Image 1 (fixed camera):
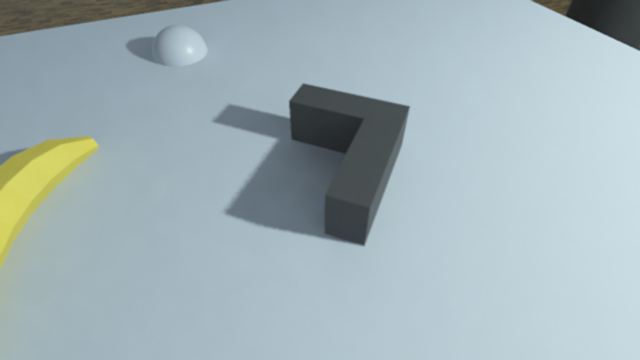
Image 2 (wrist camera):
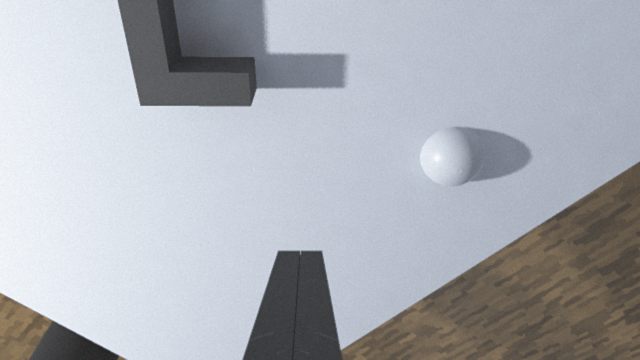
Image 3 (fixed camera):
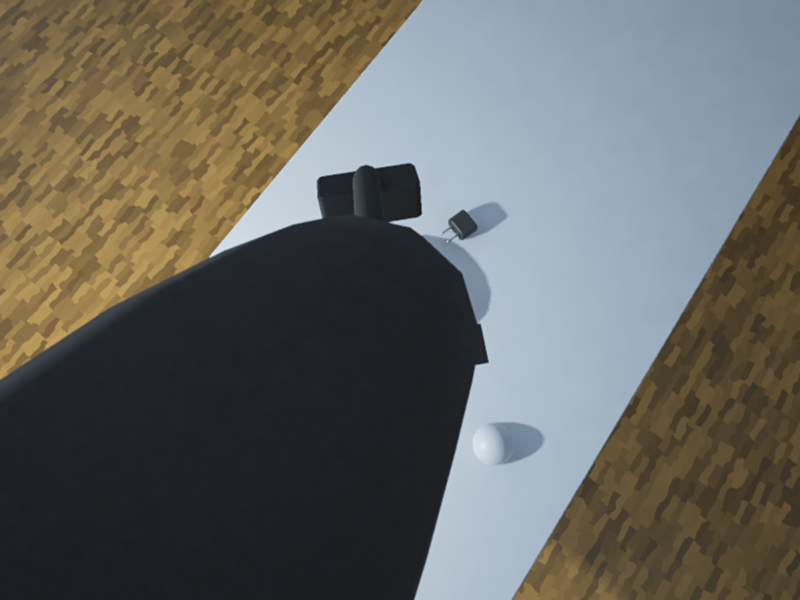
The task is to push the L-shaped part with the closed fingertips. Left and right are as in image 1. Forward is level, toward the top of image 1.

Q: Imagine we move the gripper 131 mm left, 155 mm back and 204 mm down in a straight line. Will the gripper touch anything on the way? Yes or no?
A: No
